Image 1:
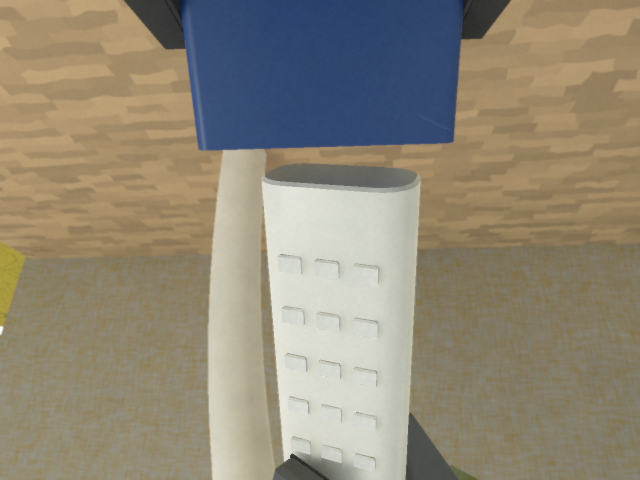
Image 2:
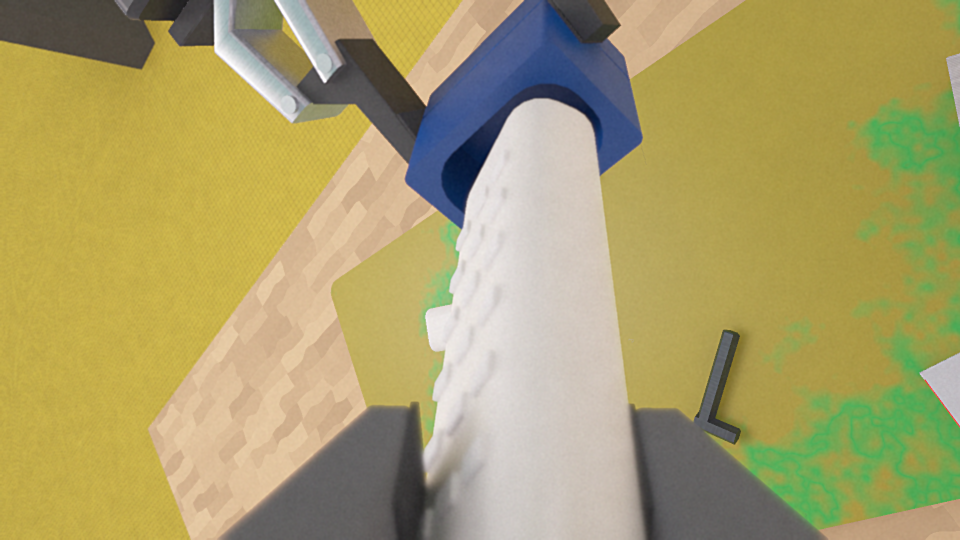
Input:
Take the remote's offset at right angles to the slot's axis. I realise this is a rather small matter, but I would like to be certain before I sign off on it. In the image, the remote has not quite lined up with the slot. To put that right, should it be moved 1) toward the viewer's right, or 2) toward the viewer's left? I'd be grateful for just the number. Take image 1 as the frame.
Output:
2
